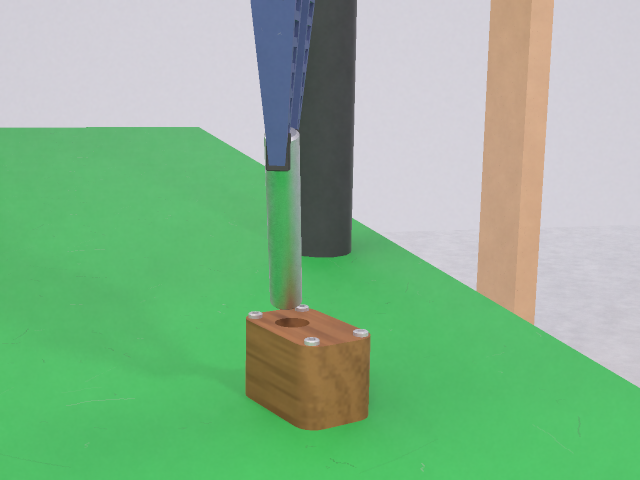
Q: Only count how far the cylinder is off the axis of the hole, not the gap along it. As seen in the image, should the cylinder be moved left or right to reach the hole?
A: Right
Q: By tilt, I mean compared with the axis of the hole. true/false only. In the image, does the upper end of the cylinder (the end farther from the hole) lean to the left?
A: true
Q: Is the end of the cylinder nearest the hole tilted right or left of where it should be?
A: right
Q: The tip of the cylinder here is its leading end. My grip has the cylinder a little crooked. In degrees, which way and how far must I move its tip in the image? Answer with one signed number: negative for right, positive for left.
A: 1.7°
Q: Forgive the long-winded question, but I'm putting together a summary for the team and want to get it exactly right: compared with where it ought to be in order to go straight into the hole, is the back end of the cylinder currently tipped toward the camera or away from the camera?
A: Toward
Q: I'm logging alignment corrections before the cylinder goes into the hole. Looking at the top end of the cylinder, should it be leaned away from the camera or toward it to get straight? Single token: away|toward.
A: away
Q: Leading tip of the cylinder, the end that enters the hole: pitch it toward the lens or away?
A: Toward the lens
